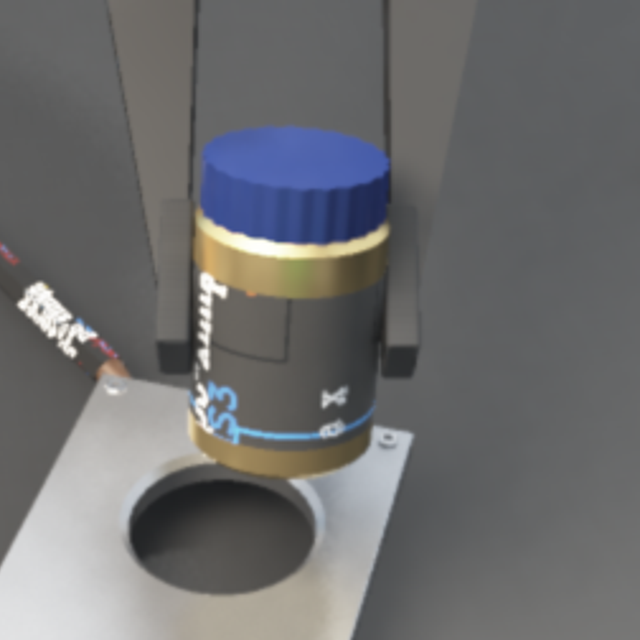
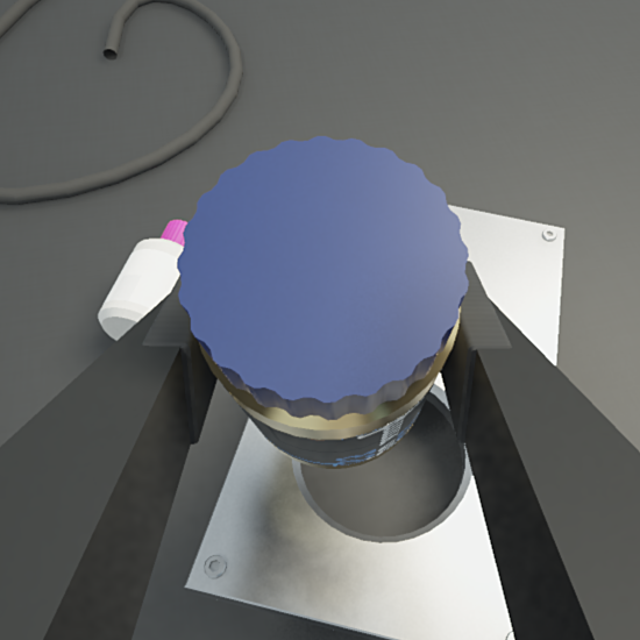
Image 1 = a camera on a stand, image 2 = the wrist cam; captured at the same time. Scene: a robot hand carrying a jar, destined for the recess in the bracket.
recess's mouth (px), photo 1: (222, 520)
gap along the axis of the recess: 30.4 mm

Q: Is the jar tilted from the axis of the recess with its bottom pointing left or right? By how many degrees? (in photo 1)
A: left, 1 deg
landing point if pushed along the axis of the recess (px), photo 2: (336, 431)
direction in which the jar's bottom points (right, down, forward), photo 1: [-0.08, 0.88, 0.46]
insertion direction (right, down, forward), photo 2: [-0.07, 0.59, 0.80]
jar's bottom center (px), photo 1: (280, 439)
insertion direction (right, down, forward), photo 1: [-0.07, 0.75, 0.66]
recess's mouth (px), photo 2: (383, 447)
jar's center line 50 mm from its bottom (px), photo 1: (292, 230)
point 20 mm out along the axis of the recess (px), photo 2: (388, 415)
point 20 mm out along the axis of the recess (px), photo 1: (223, 457)
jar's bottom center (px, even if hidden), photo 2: (336, 377)

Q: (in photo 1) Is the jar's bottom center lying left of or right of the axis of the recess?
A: right

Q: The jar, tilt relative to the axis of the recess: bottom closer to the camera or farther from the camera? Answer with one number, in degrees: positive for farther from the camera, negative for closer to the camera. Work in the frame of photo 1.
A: -14

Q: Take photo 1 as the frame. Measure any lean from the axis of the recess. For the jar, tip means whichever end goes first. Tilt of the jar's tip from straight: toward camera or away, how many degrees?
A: Toward, 14°
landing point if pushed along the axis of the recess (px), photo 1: (276, 535)

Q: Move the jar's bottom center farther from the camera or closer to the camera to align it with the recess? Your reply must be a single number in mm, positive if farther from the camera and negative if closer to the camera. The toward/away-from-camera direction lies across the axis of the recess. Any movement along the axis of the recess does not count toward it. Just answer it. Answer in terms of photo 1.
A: 4.6
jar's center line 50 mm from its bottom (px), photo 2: (329, 301)
